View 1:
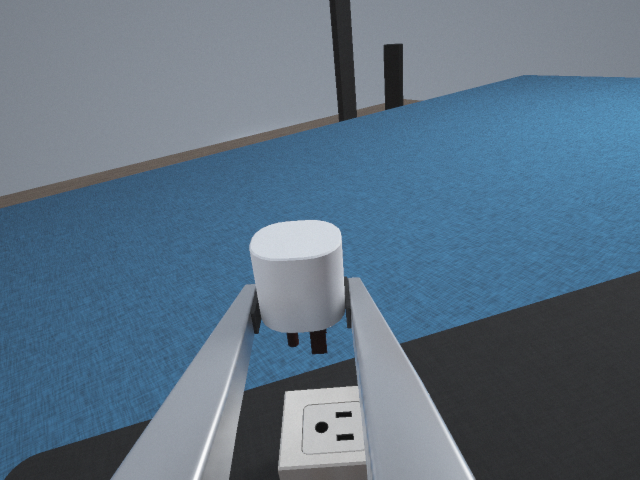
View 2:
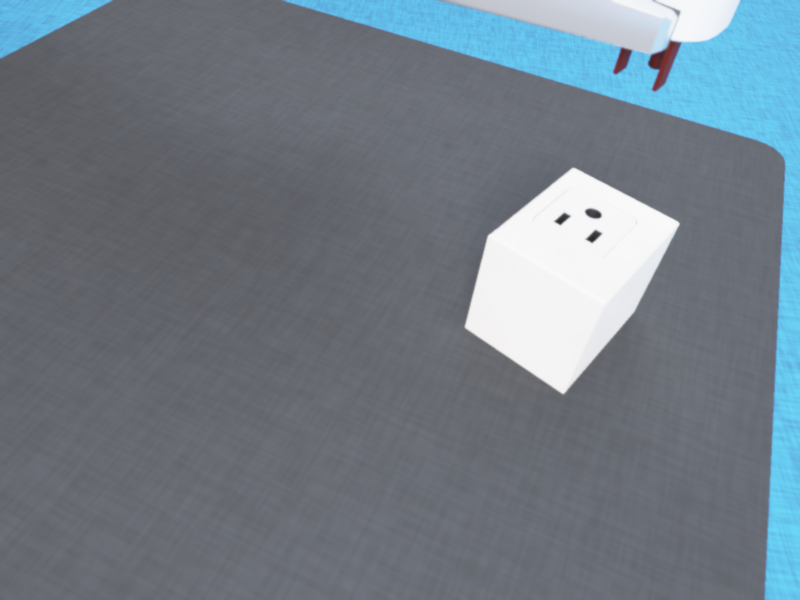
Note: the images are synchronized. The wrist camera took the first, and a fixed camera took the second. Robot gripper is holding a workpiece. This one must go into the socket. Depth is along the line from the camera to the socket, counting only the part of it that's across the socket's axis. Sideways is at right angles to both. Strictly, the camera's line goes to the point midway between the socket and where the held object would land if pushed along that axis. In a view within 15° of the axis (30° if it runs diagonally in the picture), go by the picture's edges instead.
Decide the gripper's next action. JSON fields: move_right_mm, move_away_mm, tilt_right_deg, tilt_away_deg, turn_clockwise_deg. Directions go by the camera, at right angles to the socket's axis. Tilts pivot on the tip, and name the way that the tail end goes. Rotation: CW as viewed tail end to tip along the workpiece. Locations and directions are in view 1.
{"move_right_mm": 6.5, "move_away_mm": 0.1, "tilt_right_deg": -2, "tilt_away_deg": 0, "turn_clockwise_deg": 0}
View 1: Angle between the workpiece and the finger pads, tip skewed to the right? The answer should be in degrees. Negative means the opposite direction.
0
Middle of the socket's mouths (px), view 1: x=333, y=426
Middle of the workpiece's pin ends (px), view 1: x=307, y=343
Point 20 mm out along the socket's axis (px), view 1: x=329, y=396
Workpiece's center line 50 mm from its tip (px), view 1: x=295, y=238
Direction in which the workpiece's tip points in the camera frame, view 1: [0.07, 0.89, 0.46]
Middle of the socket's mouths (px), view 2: x=585, y=220
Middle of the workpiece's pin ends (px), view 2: x=646, y=73
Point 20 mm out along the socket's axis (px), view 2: x=603, y=174
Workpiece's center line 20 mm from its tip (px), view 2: x=670, y=7
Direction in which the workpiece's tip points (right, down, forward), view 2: [-0.07, 0.67, 0.74]
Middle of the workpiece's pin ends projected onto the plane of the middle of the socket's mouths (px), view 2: x=592, y=211
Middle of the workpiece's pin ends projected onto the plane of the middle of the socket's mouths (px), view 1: x=320, y=428
